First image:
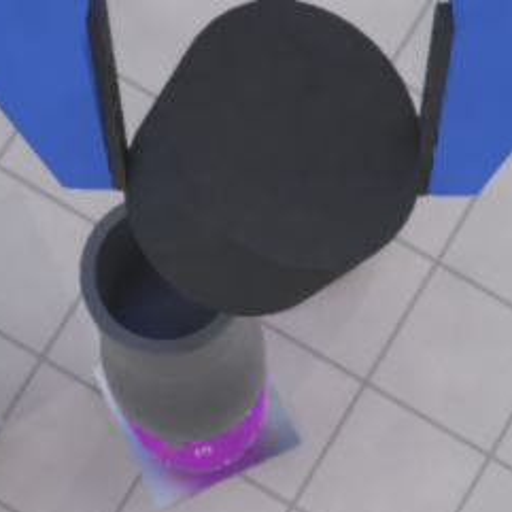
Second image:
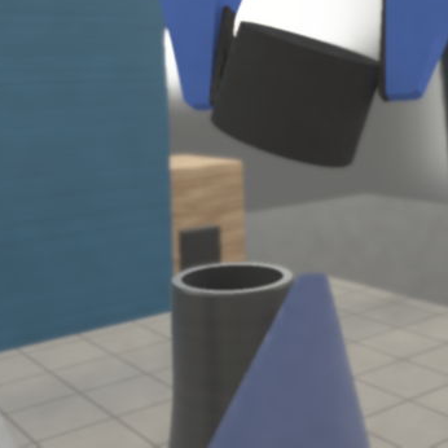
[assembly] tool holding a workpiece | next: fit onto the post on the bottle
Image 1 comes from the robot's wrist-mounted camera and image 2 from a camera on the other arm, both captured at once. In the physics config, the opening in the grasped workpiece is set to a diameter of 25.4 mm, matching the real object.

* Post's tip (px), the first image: x=163, y=272
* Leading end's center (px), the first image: x=238, y=200
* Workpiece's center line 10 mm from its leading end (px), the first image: x=269, y=168
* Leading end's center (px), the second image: x=280, y=139
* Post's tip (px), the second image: x=232, y=276
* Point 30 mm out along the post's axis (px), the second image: x=227, y=121
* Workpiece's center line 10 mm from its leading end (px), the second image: x=296, y=89
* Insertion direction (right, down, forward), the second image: [0.03, 1.00, -0.02]
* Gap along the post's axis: 2.6 cm
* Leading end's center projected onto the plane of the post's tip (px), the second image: x=285, y=280
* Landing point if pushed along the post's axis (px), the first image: x=240, y=272
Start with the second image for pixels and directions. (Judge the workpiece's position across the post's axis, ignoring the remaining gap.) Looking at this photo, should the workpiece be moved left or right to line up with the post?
It should be moved left.
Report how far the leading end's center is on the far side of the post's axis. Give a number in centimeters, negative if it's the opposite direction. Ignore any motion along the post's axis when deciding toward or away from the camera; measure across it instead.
-0.4
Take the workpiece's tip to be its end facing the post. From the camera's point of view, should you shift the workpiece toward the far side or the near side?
The far side
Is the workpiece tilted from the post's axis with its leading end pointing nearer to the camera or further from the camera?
Further
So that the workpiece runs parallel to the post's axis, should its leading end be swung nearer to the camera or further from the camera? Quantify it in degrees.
8.9° nearer
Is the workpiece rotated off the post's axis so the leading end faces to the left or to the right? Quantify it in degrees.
18.7° left
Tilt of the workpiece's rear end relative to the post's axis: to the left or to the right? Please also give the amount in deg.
18.7° right
